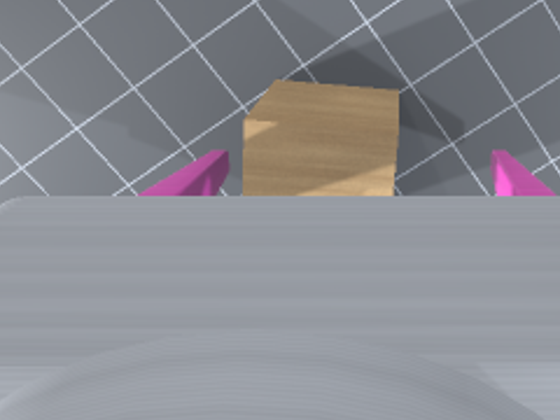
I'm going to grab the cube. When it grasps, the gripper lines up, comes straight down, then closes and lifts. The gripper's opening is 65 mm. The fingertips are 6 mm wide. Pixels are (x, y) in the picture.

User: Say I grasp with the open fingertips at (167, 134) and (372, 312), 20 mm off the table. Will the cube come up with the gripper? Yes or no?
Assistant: No
